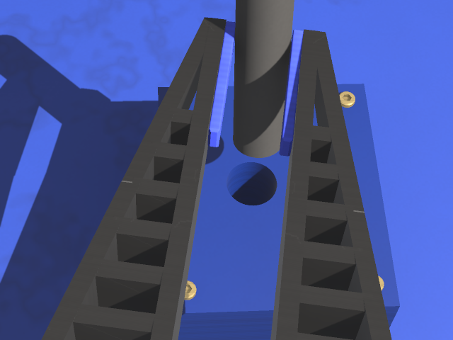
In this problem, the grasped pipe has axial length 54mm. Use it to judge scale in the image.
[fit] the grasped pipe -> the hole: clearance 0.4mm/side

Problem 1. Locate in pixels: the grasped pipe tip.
(258, 139)
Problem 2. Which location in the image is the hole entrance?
(251, 183)
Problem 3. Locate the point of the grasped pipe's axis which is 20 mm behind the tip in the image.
(261, 76)
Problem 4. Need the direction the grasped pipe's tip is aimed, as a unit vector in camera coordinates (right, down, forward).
[-0.01, 0.66, 0.75]
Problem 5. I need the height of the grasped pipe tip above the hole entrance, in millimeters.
18.2
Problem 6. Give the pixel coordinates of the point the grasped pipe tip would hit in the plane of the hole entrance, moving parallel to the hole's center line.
(252, 179)
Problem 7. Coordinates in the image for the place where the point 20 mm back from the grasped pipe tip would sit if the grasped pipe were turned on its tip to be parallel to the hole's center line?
(265, 88)
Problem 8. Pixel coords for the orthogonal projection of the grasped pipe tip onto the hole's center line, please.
(257, 143)
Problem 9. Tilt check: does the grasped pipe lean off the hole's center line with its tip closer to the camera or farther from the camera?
closer
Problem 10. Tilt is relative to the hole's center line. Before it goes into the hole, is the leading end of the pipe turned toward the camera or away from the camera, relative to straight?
toward
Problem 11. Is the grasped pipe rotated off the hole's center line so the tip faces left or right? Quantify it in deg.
3° right
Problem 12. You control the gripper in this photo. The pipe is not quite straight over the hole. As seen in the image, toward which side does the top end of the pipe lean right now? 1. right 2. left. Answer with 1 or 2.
2
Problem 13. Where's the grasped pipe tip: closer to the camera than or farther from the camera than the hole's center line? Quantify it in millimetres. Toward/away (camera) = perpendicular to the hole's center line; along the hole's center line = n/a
1.3 mm farther
